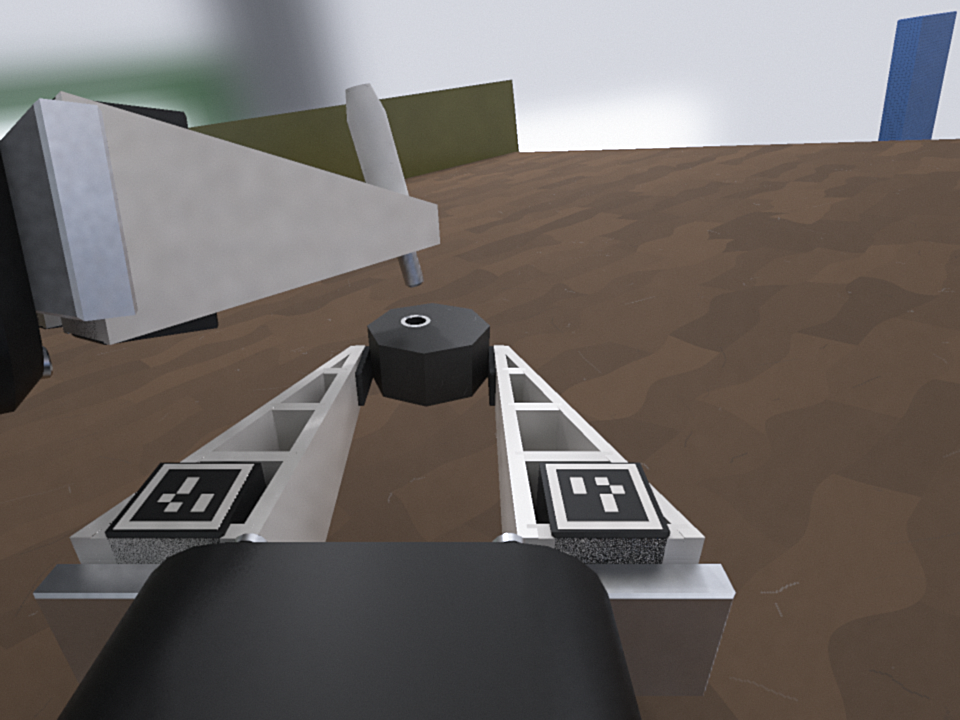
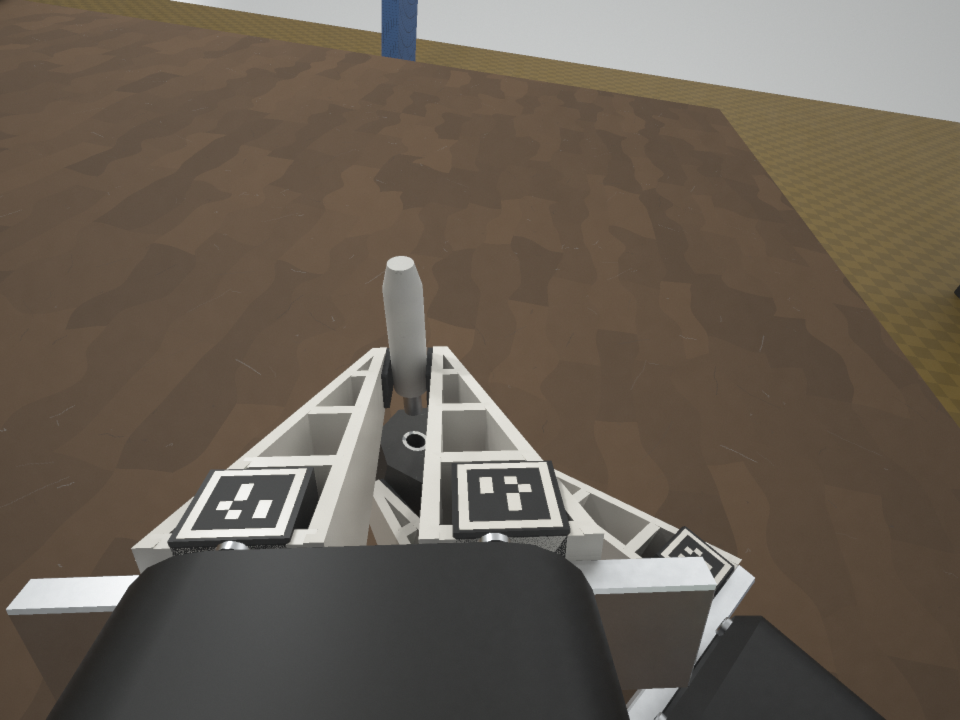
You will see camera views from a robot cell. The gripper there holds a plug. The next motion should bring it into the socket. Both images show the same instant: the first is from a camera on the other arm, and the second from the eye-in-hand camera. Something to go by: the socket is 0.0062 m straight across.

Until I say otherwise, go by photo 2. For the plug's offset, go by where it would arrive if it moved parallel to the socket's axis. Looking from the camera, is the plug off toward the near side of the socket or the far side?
Far side
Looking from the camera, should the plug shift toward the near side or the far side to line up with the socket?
Near side
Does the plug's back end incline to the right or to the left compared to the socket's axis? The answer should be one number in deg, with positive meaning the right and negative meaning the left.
-12.3
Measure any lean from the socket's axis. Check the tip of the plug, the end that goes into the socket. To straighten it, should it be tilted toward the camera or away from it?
Toward the camera
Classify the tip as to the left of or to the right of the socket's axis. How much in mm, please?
Left, 3 mm
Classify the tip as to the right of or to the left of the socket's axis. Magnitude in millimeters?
Left, 3 mm
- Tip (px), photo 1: (415, 285)
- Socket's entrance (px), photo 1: (415, 321)
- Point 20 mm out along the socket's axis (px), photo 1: (412, 253)
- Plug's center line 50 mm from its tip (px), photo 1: (361, 98)
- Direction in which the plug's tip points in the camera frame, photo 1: [0.24, 0.90, 0.38]
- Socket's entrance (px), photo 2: (415, 440)
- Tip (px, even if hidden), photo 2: (413, 411)
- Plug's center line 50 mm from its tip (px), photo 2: (401, 272)
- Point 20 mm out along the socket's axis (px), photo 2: (427, 392)
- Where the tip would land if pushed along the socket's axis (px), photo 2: (408, 433)
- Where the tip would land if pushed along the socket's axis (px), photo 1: (416, 315)
